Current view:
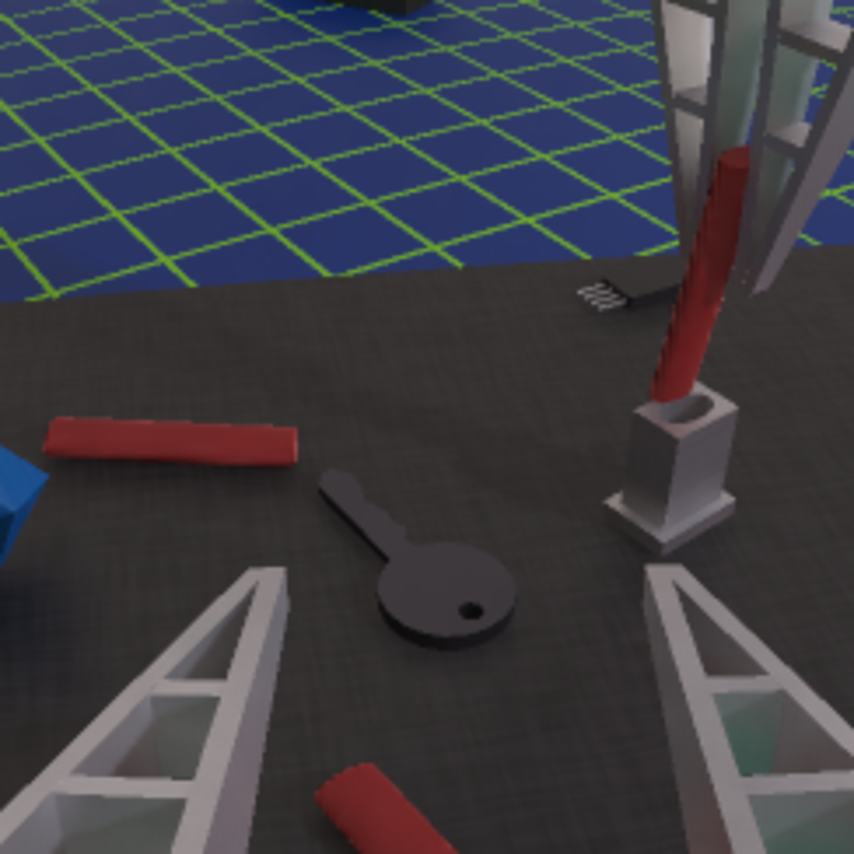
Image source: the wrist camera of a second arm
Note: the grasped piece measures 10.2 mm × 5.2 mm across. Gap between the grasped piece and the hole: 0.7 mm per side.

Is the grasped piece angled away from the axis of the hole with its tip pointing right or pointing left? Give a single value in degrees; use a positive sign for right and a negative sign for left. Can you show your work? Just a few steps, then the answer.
Tip at (670, 391)
30 mm back along its center line: (717, 241)
If it were straight, that would be at (695, 232)
The difference has a component of 23.3 px right
At about 6.41 px/mm, that's 23.3 / 6.41 = 3.6 mm
Its top leans asin(3.6 / 30) = 7° that way, so its tip points left
=> -7

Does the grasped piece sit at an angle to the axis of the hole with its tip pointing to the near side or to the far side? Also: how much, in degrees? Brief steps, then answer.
If it were straight, the grasped piece would be seen about 57° from end-on
It's seen about 55° from end-on
Its top leans 57 - 55 = 2° to the near side, so its tip points to the far side
=> far side, 2°

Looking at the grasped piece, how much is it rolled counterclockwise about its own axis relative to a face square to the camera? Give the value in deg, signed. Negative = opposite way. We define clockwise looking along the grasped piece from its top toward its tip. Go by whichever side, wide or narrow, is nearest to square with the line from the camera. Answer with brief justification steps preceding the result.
Across its tip, its midline runs from (661, 384) to (680, 398)
Square to the camera, that would run from (658, 387) to (683, 395)
So it's rolled about 31° clockwise
=> -31
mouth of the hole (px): (686, 408)
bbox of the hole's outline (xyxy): [659, 393, 713, 423]
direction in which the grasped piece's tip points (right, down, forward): [-0.17, 0.77, 0.61]
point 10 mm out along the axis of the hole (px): (695, 357)
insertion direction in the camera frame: [-0.06, 0.83, 0.56]
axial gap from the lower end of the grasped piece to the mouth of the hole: 0.5 mm
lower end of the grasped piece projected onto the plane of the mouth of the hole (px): (670, 393)
